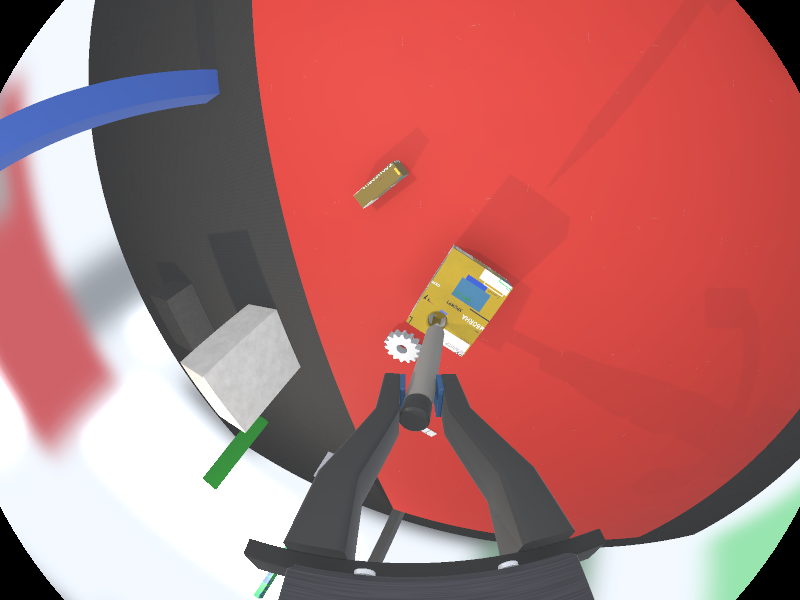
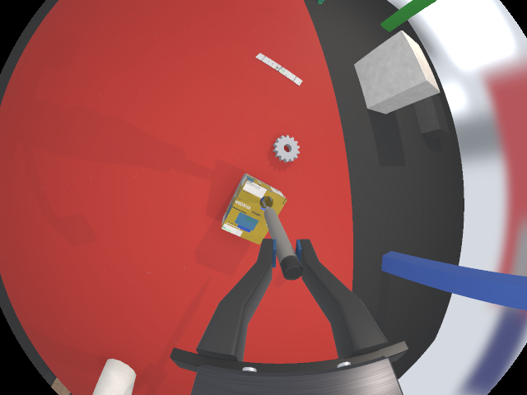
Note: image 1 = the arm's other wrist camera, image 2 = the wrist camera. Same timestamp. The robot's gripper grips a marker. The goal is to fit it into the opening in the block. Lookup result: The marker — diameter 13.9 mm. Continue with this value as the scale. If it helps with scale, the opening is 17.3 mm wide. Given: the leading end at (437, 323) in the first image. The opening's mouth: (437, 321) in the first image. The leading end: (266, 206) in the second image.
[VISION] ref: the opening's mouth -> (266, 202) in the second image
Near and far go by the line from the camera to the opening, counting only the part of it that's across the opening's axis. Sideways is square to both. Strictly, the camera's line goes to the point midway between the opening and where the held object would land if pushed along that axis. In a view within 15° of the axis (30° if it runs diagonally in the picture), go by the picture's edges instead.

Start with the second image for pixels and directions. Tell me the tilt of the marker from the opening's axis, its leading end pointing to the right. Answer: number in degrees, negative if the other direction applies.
0
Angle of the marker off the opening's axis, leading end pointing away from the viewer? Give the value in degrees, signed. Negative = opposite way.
0
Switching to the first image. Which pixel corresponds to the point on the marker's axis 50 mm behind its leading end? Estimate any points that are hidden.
(431, 348)
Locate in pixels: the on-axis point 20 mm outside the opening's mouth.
(435, 330)
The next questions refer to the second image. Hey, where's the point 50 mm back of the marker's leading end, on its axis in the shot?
(273, 224)
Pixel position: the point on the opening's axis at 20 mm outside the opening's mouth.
(268, 208)
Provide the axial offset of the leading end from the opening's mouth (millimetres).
8 mm
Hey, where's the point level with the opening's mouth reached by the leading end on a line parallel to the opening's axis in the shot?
(266, 204)
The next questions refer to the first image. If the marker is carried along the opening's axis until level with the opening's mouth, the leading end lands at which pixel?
(438, 319)
